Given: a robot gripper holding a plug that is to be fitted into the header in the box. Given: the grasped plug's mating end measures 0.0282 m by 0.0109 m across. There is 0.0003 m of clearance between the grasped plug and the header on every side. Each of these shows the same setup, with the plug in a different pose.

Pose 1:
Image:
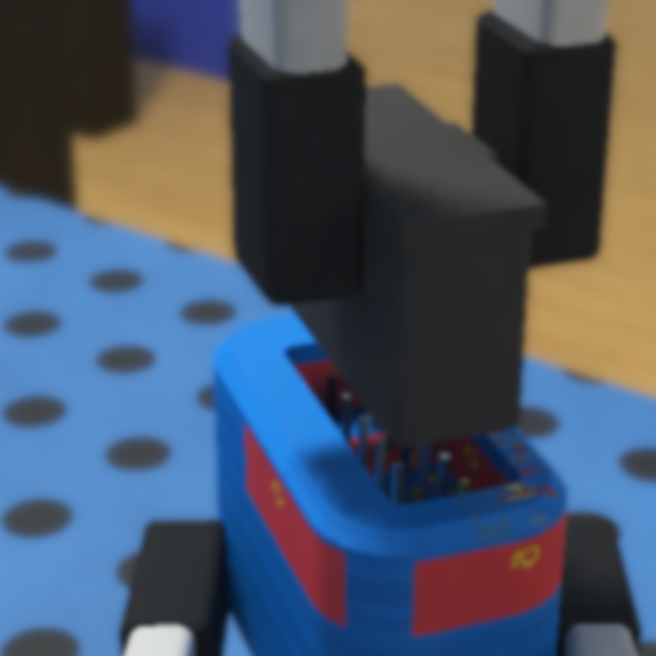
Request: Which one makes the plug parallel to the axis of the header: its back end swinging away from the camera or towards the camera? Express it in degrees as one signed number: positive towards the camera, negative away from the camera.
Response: 0

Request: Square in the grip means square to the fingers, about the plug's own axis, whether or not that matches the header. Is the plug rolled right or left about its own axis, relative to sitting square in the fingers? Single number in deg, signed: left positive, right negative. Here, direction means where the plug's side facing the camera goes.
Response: 0

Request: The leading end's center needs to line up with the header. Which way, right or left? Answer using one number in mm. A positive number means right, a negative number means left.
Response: 0.0

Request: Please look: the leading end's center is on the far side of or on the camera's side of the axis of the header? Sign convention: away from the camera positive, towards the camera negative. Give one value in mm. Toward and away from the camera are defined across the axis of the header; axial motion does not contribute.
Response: 0.0
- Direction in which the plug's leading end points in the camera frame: [-0.01, 0.90, 0.44]

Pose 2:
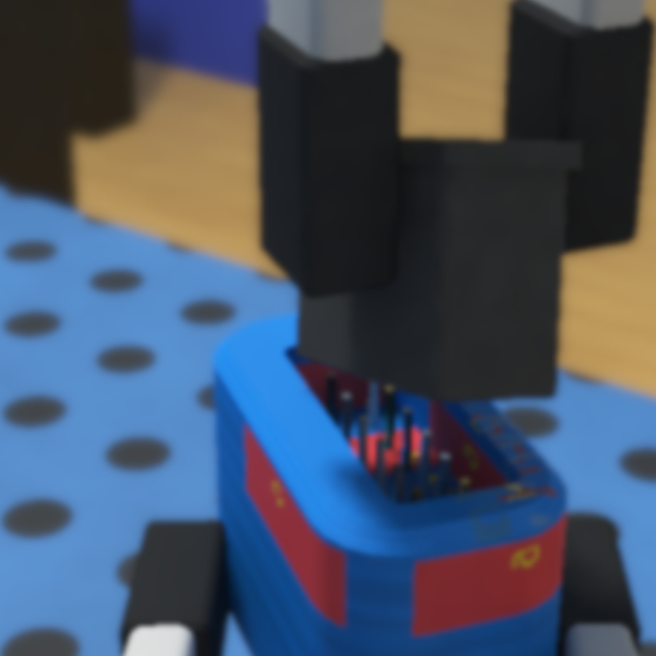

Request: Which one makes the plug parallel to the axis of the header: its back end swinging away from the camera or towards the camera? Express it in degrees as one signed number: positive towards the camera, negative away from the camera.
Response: +21

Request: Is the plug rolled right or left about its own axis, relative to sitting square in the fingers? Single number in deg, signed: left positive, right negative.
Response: -2

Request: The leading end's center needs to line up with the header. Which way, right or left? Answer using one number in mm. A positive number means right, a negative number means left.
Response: -1.8

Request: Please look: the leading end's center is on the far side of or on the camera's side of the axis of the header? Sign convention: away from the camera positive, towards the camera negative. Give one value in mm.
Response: -5.0
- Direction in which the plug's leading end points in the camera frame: [-0.03, 0.99, 0.10]

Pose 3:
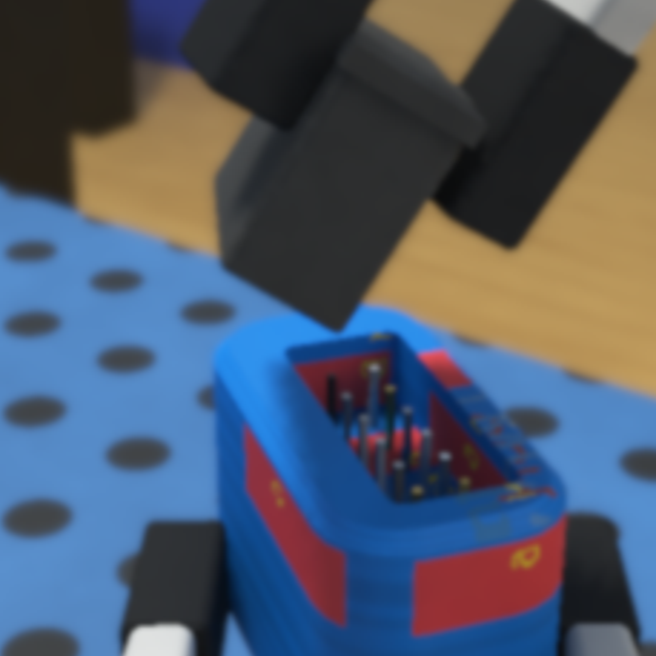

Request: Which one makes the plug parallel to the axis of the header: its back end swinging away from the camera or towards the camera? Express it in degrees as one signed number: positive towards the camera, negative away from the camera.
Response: +11

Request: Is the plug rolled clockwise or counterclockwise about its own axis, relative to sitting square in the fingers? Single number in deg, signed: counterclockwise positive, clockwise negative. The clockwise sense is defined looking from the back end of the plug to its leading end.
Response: -17

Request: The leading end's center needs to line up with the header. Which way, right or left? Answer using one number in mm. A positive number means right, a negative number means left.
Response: +10.5

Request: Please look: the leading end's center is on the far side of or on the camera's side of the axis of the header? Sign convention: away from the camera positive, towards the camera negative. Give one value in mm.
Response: -0.2
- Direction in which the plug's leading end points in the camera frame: [-0.53, 0.82, 0.21]
